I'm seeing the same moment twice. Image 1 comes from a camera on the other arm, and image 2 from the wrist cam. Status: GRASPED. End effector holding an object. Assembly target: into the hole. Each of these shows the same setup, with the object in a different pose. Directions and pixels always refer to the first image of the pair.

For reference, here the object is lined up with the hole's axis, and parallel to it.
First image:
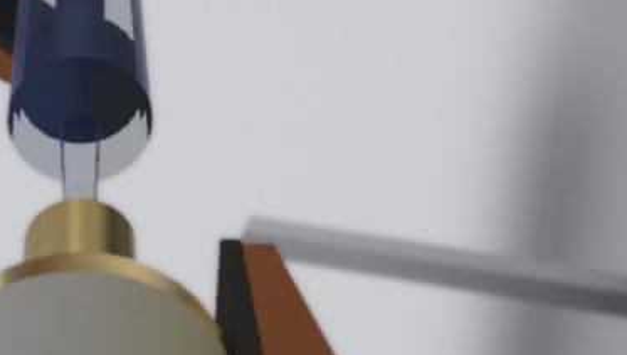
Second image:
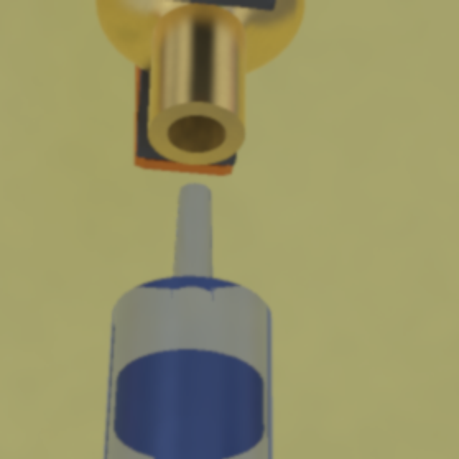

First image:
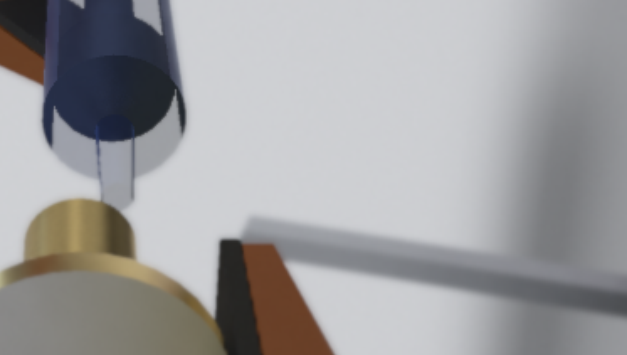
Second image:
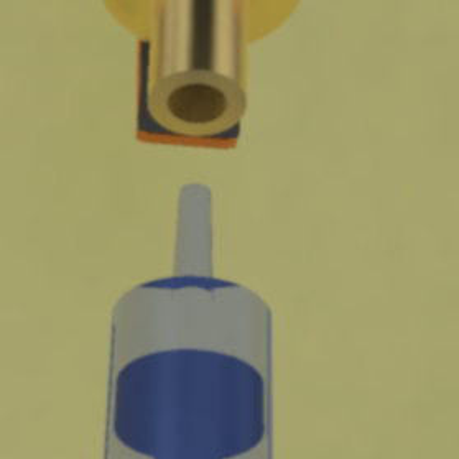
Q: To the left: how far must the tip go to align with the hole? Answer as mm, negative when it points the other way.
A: 4.5
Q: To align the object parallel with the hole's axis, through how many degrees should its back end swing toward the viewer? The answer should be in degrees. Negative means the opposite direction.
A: 0
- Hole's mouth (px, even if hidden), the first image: (80, 245)

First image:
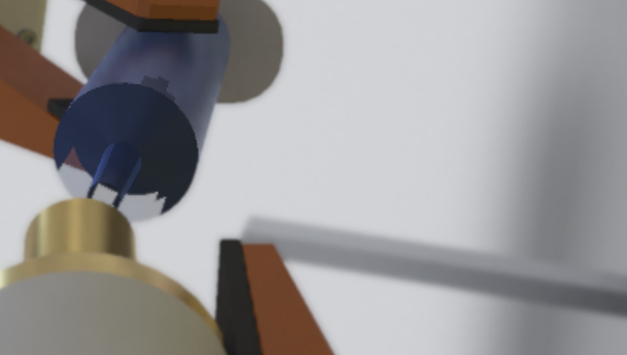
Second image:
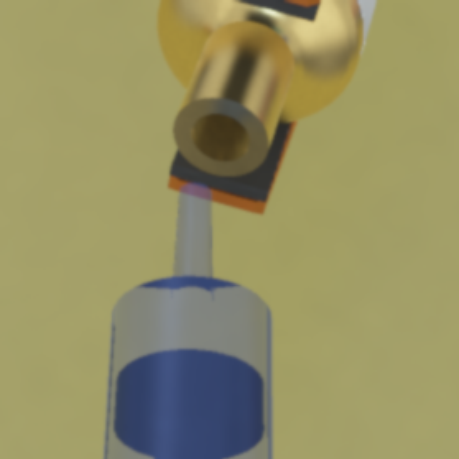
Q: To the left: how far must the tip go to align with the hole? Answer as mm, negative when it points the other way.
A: 2.8
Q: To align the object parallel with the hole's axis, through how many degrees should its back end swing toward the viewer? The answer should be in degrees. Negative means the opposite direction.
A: 15
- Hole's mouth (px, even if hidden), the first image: (80, 245)
